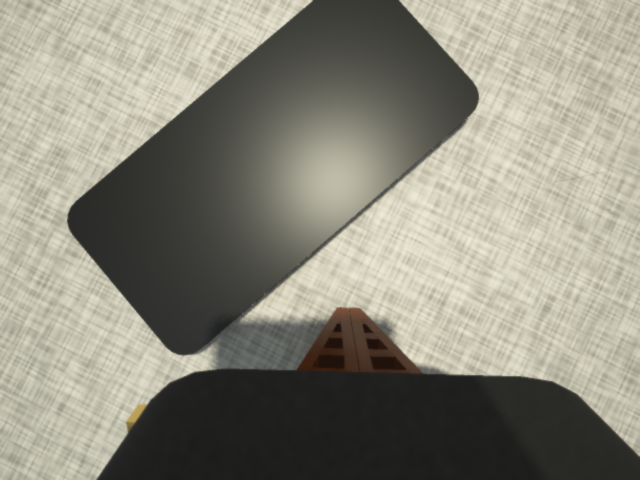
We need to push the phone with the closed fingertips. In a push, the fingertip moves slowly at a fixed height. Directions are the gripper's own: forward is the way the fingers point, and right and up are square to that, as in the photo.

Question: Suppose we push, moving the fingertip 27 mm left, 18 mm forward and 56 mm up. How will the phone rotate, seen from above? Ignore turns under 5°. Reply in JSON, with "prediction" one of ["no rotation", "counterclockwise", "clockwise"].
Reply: {"prediction": "no rotation"}
